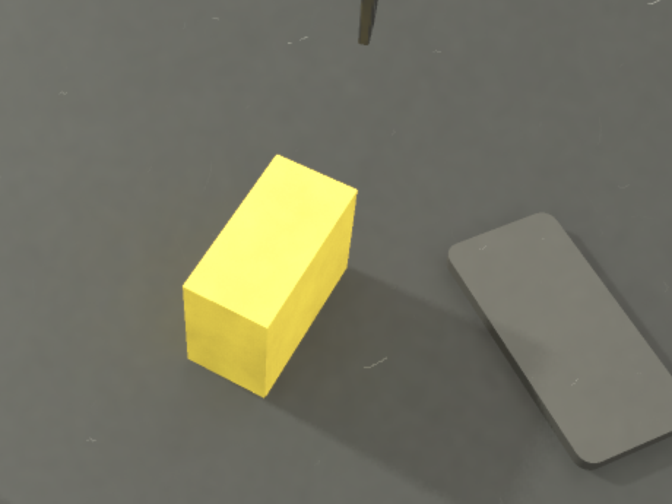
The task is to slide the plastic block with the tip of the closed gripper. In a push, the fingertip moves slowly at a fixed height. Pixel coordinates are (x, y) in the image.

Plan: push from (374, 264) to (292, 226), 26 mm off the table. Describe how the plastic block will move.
It slides, and turns counterclockwise by about 30° (seen from above).
